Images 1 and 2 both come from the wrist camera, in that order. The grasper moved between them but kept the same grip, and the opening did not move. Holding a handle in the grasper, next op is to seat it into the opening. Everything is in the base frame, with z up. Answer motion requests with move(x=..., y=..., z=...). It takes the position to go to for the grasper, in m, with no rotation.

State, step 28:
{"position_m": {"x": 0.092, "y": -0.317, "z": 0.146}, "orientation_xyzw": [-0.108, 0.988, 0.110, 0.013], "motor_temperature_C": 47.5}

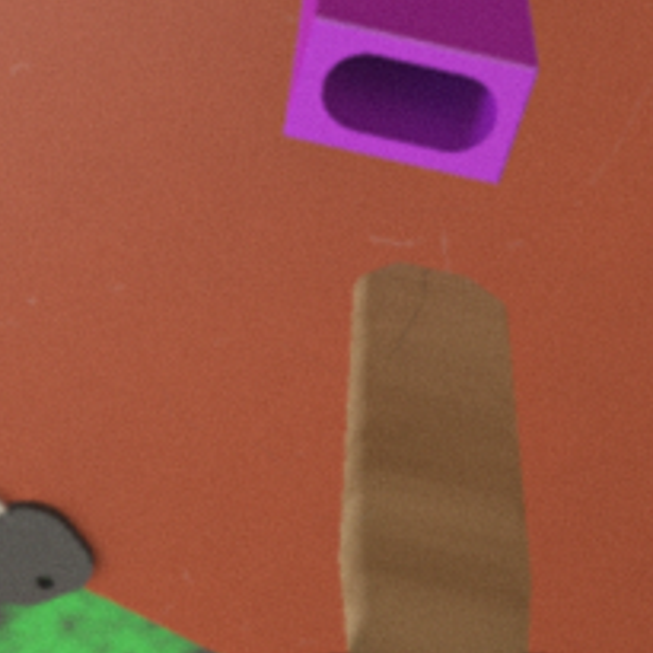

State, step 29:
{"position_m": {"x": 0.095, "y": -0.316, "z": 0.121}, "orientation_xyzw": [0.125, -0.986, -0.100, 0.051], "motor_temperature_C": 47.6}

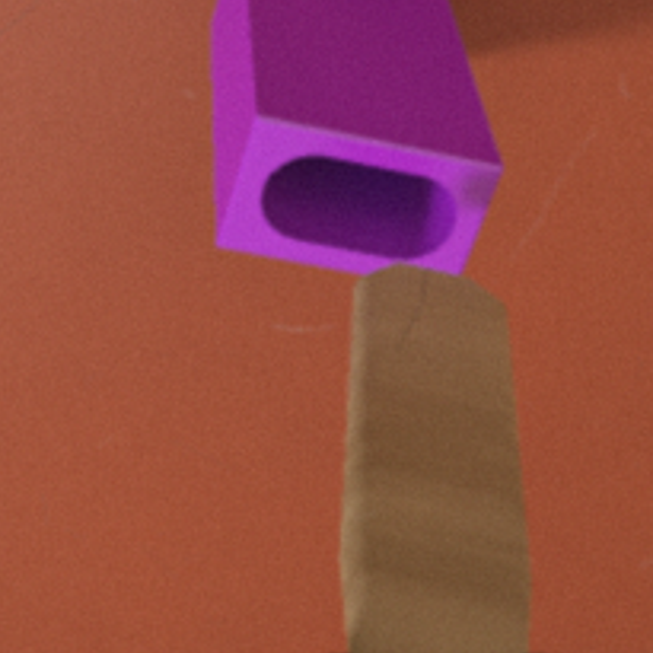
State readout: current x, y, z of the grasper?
{"x": 0.095, "y": -0.316, "z": 0.121}

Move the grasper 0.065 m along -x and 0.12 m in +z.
move(x=0.030, y=-0.316, z=0.241)

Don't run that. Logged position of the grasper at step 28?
{"x": 0.092, "y": -0.317, "z": 0.146}
